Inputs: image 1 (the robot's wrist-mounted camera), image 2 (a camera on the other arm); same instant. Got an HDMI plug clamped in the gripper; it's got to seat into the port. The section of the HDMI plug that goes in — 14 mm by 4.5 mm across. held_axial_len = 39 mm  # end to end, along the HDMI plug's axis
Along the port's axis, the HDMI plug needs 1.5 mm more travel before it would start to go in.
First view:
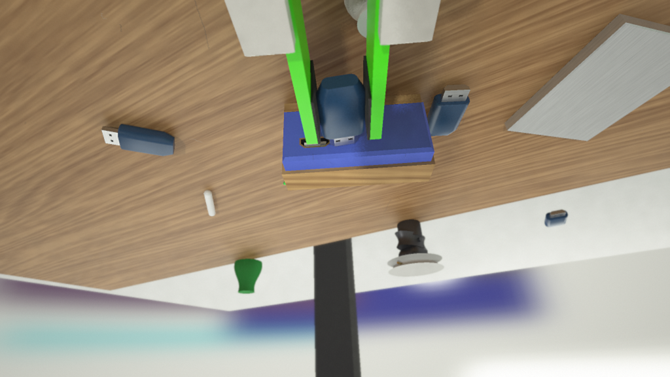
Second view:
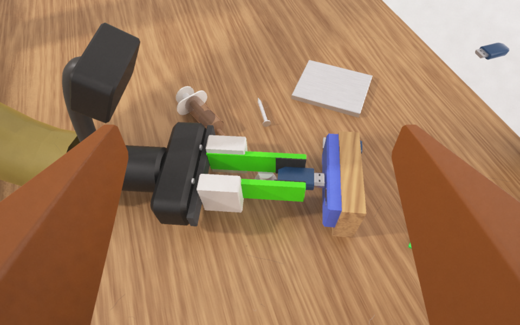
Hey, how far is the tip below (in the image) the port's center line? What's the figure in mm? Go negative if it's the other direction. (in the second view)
-13.7

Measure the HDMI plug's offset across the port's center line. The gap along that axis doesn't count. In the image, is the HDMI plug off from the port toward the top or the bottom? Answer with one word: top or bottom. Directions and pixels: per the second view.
top

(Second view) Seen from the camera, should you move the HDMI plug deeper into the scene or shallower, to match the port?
Shallower

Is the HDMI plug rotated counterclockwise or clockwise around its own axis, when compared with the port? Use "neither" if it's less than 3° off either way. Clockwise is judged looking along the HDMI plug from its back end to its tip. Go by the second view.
Counterclockwise

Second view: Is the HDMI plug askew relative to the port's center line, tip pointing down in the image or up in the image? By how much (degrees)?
Up, 1°
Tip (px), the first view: (343, 141)
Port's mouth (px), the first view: (314, 142)
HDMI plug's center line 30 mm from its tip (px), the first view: (340, 98)
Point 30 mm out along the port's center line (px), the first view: (307, 100)
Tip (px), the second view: (324, 179)
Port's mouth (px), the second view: (326, 196)
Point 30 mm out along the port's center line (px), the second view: (289, 193)
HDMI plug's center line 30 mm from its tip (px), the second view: (288, 177)
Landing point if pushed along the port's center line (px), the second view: (326, 179)
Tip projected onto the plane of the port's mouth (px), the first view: (344, 143)
